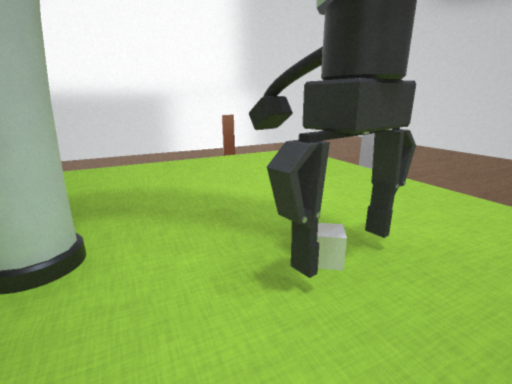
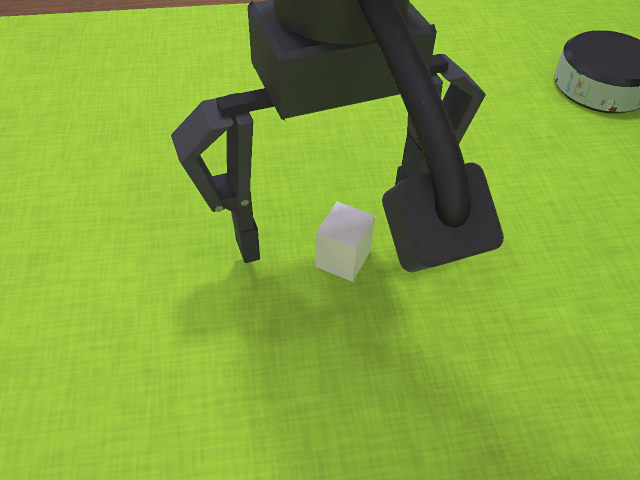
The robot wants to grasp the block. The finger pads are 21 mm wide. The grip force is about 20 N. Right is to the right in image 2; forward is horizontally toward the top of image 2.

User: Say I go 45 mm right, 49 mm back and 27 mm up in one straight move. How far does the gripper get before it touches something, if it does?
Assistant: All the way
